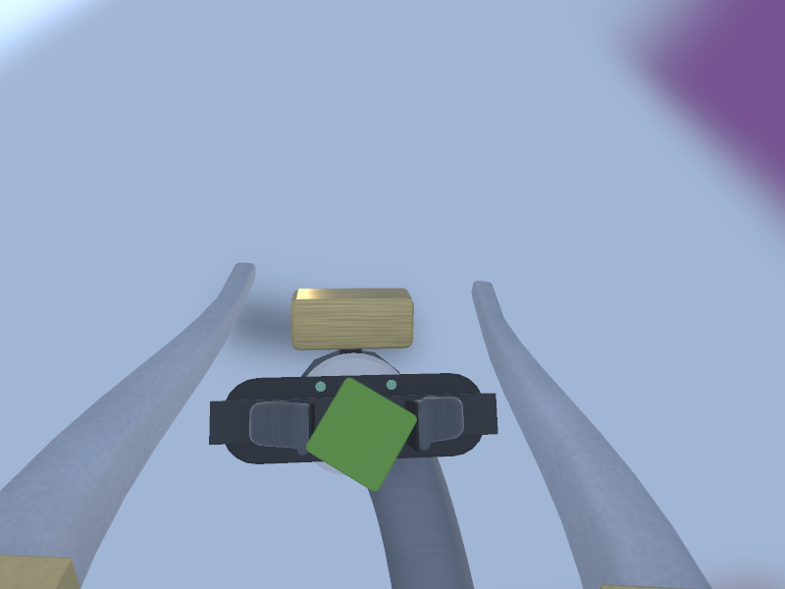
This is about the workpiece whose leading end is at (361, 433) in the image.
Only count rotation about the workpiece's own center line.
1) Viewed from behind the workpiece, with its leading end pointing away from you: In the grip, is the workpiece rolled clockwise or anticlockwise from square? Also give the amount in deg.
32° anticlockwise
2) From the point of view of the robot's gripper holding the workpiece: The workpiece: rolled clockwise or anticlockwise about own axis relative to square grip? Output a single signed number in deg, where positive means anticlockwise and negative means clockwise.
32
